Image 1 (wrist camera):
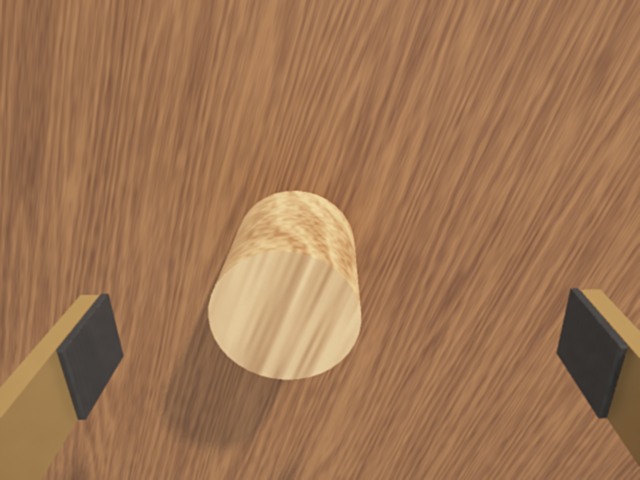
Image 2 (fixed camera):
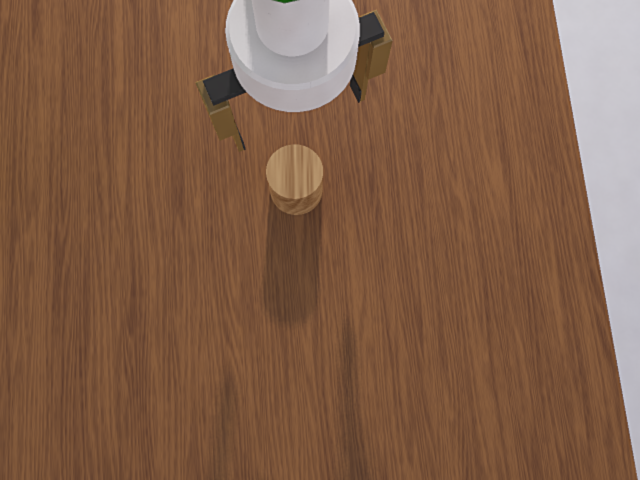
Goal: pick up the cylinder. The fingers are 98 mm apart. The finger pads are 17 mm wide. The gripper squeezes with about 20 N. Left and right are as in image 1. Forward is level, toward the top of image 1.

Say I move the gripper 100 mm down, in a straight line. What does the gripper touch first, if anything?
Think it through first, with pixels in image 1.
Path of the gripper's tip: [336, 323] to [334, 179]
Height above the table: 95 mm to -5 mm
After 95 mm, a finger hits the table at [465, 160].
Answer: The table
